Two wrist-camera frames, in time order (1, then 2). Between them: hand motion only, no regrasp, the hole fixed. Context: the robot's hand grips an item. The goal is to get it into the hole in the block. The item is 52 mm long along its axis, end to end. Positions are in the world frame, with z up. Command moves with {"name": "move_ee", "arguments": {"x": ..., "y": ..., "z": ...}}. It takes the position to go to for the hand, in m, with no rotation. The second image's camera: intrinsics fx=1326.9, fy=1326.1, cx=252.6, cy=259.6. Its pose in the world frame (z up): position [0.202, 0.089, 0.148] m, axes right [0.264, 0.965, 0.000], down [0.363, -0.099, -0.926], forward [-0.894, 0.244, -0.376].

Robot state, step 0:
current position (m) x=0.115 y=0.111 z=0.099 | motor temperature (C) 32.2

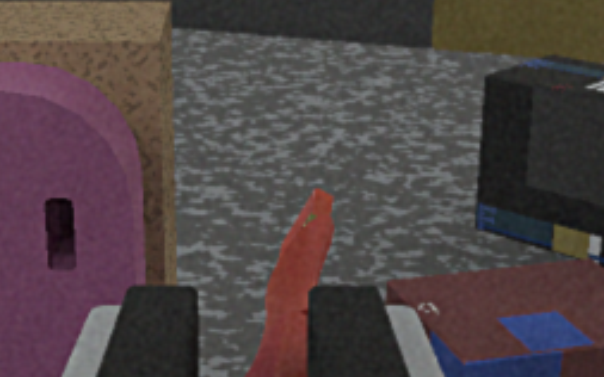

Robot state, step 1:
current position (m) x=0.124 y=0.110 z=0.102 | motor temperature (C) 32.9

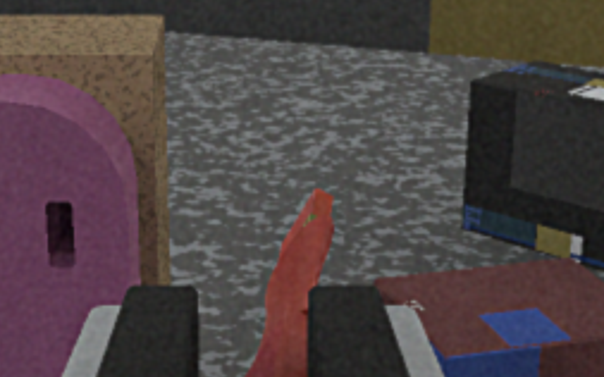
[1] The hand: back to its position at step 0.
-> {"name": "move_ee", "arguments": {"x": 0.115, "y": 0.111, "z": 0.099}}
